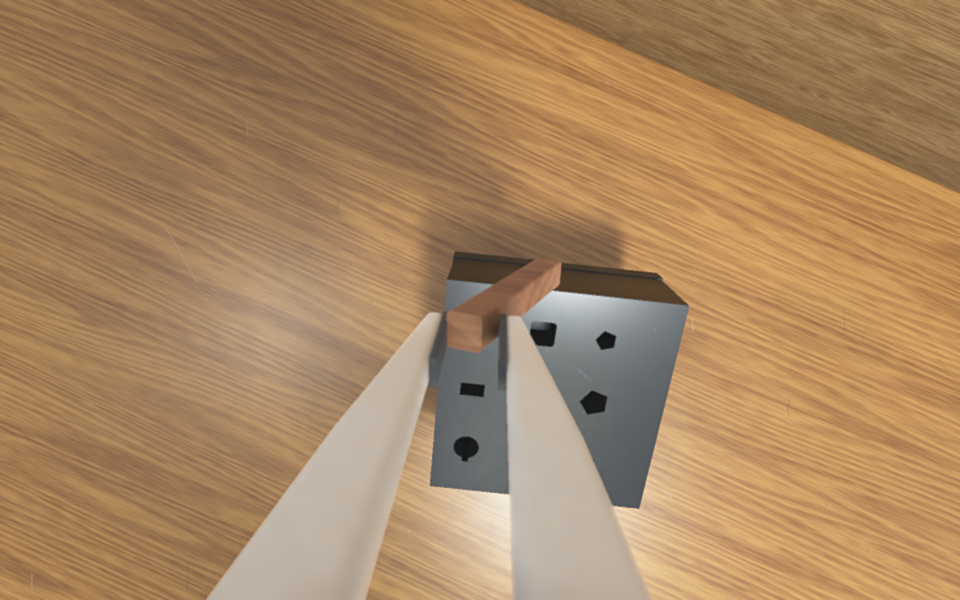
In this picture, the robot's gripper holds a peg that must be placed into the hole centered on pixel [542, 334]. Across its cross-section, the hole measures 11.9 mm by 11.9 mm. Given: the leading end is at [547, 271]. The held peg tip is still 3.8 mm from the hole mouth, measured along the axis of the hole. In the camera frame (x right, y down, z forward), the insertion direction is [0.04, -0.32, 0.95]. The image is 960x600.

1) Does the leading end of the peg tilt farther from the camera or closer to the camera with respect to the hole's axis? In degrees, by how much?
farther, 8°
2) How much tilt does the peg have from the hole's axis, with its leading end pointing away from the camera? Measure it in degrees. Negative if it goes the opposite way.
8
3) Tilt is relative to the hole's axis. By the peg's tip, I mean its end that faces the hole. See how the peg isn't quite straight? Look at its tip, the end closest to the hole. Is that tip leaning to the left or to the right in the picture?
Right
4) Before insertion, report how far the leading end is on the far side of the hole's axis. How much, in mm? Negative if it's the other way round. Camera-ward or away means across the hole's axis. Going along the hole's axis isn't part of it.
-28.8
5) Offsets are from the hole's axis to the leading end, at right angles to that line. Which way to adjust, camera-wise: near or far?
Far.
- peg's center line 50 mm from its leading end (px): [505, 302]
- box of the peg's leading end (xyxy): [534, 257, 561, 286]
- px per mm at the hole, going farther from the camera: 2.0
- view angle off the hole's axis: 23°
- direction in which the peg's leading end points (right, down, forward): [0.41, -0.26, 0.88]
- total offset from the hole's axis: 30.2 mm
